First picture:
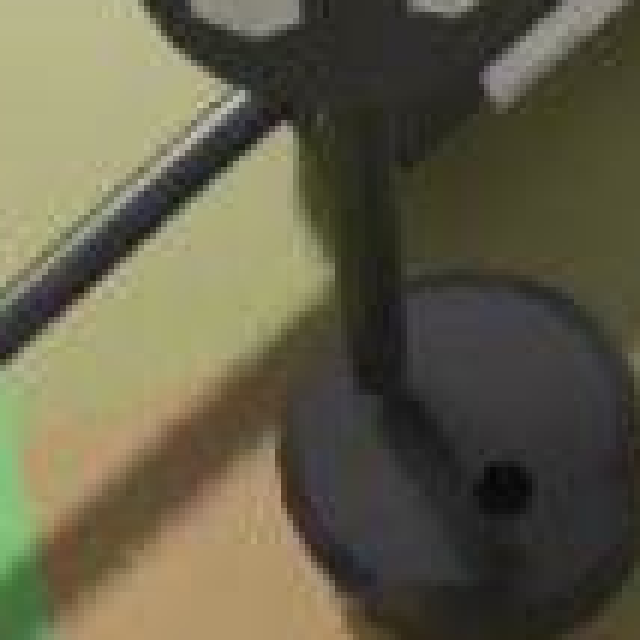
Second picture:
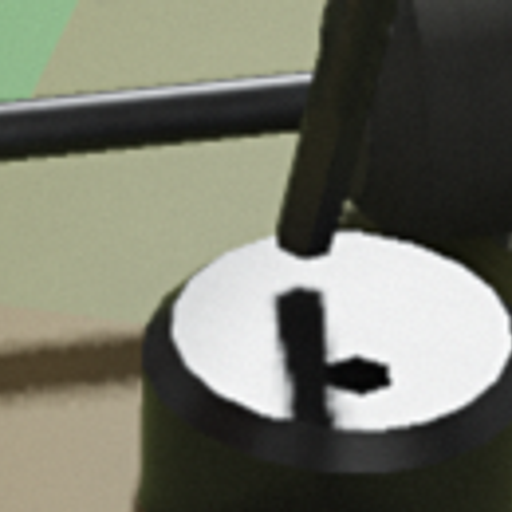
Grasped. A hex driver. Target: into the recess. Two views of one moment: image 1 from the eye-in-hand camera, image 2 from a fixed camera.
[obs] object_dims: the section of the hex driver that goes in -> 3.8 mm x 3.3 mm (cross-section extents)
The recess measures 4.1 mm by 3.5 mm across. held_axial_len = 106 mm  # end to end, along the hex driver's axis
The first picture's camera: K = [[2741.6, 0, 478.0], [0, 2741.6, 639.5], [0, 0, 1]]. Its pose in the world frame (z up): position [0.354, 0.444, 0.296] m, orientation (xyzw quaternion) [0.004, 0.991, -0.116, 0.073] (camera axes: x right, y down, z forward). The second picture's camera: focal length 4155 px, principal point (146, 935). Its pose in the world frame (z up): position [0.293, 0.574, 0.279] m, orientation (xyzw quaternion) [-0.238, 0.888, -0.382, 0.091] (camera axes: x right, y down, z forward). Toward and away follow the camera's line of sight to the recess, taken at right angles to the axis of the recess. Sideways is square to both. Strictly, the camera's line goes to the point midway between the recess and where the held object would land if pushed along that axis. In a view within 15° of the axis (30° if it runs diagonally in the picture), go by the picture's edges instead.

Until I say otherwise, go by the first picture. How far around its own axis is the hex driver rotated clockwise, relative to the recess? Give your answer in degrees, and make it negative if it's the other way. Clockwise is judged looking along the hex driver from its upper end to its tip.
0

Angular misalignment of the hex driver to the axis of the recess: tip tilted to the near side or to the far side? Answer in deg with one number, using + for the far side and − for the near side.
-1

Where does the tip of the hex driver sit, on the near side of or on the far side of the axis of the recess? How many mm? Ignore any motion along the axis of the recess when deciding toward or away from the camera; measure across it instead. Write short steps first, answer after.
The first picture: tip at (377, 372), recess at (504, 489)
The second picture: tip at (302, 246), recess at (359, 375)
Let g be the gap along the axis, d the offset away from the first picture's camera, and s the offset to the right in the first picture
s ≈ -3.5 mm
In the first picture it looks 9.8 mm out along the axis: 0.31 g + 0.95 d + 0.03 s = 9.8
In the second picture it looks 7.3 mm out along the axis: 0.81 g + 0.59 d + 0.02 s = 7.3
Solving: g = 2.0 mm, d = 9.8 mm
Answer: far side, 9.8 mm

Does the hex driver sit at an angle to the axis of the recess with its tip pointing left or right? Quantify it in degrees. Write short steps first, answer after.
Tip at (377, 372)
30 mm back along its center line: (356, 131)
If it were straight, that would be at (270, 180)
The difference has a component of 99.0 px right
At about 19.78 px/mm, that's 99.0 / 19.78 = 5.0 mm
Its upper end leans asin(5.0 / 30) = 10° that way, so its tip points left
Answer: left, 10 deg

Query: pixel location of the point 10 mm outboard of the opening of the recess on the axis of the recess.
(480, 440)

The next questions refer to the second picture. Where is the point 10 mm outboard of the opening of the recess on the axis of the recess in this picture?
(369, 229)

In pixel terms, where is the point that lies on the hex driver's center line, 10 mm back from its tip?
(339, 102)

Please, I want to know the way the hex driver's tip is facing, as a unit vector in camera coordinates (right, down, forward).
[-0.19, 0.71, 0.68]

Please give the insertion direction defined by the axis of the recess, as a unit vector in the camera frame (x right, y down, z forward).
[-0.02, 0.72, 0.69]

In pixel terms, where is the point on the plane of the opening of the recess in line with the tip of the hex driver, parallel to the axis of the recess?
(300, 275)

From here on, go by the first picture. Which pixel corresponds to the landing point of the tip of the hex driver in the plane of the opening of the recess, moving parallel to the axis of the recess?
(383, 383)

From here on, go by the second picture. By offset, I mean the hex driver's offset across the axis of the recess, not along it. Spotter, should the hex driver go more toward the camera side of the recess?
Yes

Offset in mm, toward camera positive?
-9.7 mm
